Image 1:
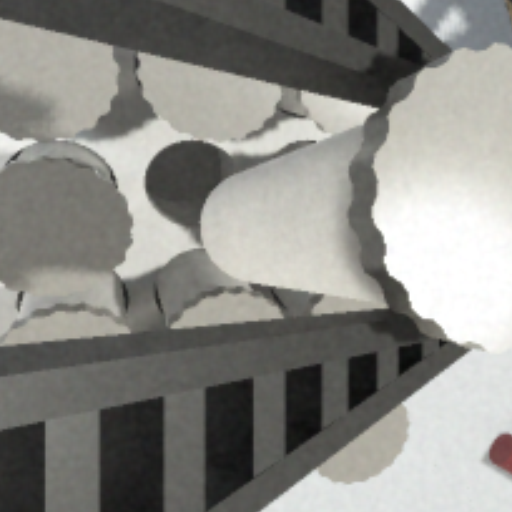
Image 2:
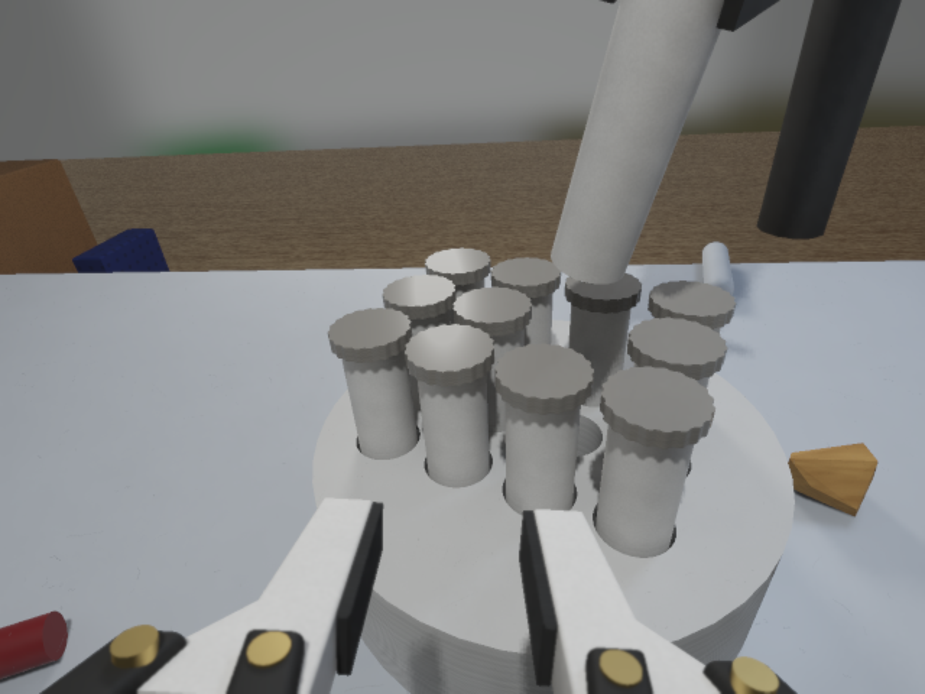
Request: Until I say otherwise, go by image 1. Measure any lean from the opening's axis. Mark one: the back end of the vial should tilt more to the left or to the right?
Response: left
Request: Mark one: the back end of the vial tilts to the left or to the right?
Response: right
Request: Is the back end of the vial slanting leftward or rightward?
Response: It slants rightward.
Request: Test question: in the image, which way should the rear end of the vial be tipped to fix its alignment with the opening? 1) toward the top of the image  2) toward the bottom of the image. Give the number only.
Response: 2
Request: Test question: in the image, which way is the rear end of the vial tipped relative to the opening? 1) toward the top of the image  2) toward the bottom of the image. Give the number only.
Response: 1
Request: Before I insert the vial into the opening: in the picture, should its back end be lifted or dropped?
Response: Dropped
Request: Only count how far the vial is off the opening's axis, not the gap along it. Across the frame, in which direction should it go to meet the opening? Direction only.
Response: left
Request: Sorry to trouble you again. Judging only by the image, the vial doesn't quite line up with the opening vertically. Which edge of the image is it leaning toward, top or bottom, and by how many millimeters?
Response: Top, 3.2 mm
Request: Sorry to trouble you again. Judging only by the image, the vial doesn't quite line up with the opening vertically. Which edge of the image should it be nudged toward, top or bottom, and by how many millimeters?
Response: Bottom, 3.2 mm
